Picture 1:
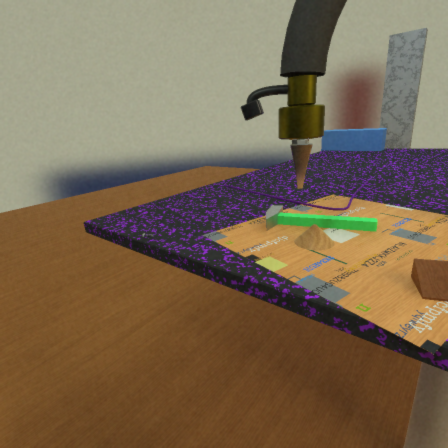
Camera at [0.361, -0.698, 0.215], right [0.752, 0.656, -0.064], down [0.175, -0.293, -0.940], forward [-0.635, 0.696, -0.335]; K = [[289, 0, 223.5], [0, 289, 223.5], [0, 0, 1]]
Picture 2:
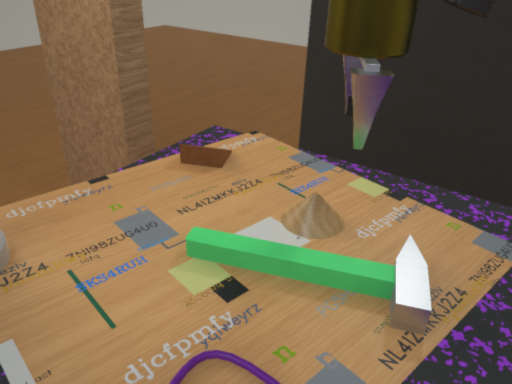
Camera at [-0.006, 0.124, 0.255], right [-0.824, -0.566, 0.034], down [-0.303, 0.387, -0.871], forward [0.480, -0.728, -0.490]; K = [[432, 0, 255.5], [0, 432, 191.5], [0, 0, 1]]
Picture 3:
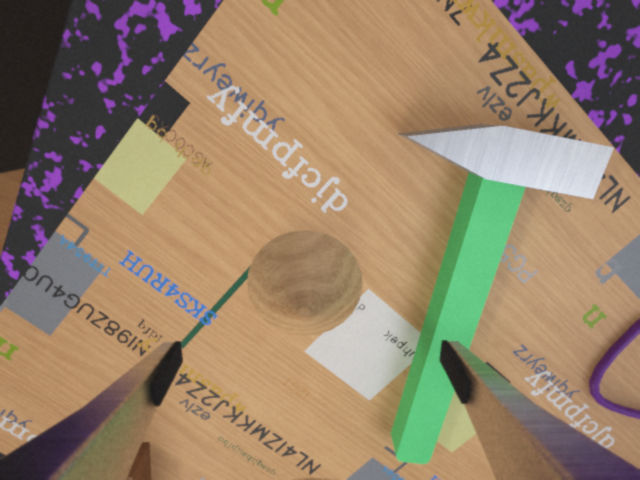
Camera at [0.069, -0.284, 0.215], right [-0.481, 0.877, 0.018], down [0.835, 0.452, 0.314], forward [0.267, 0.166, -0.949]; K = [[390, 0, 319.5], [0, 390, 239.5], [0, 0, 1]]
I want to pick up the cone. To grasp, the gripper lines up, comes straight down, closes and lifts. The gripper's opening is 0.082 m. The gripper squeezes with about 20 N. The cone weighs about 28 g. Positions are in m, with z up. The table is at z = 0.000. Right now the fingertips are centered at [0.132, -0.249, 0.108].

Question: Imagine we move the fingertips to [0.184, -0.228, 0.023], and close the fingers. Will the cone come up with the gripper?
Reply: No.

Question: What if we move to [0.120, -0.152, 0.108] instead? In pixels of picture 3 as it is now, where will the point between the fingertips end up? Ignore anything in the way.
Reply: [572, 436]

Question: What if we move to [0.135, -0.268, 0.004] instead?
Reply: [281, 233]

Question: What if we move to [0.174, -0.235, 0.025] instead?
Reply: [300, 330]

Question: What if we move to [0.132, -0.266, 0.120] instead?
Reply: [258, 351]
